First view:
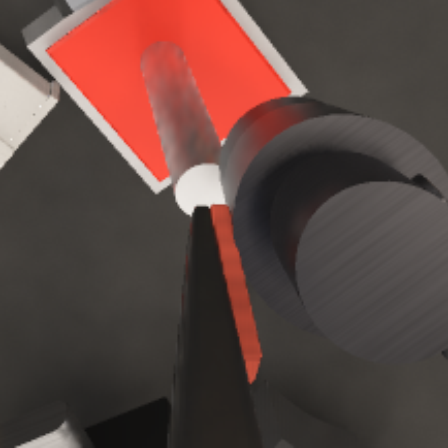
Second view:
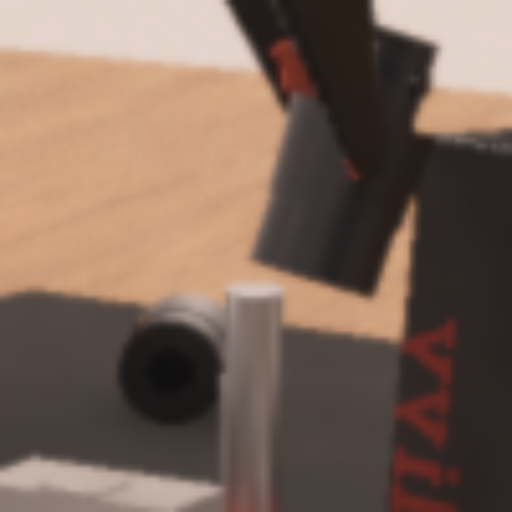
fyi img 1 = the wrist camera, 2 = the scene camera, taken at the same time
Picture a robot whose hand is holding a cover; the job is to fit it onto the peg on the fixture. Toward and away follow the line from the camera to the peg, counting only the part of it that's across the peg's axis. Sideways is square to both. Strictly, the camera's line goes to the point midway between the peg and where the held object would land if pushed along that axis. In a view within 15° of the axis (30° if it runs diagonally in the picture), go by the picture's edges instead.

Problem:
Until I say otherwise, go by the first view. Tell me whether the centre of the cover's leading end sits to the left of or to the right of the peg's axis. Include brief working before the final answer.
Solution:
Leading end at (294, 171), peg at (206, 191)
Gap along the axis ≈ 3.9 mm
Pushed straight on, it lands at (286, 156)
Its miss has a component of 87.5 px right
Scale that way ≈ 6.7 px/mm
Offset = 87.5 / 6.7 = 13.1 mm
So: Right
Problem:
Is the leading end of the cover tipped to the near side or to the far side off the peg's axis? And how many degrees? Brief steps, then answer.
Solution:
If it were straight, the cover would be seen about 36° from end-on
It's seen about 16° from end-on
Its tail end leans 36 - 16 = 20° to the near side, so its leading end points to the far side
So: Far side, 20°
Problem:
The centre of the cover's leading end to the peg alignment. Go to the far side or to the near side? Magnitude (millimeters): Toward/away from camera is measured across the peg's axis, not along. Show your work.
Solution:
The first view: leading end at (294, 171), peg at (206, 191)
The second view: leading end at (310, 280), peg at (254, 289)
Let g be the gap along the axis, d the offset away from the first view's camera, and s the offset to the right in the first view
s ≈ 13.1 mm
In the first view it looks 0.8 mm out along the axis: 0.58 g + 0.81 d - 0.08 s = 0.8
In the second view it looks 1.6 mm out along the axis: 0.97 g - 0.15 d - 0.17 s = 1.6
Solving: g = 3.9 mm, d = -0.5 mm
So: Far side, 0.5 mm
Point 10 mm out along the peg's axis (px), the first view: (220, 233)
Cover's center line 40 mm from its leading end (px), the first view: (381, 265)
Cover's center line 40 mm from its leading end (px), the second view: (388, 42)
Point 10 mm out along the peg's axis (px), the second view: (256, 230)
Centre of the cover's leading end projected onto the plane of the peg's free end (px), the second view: (310, 303)
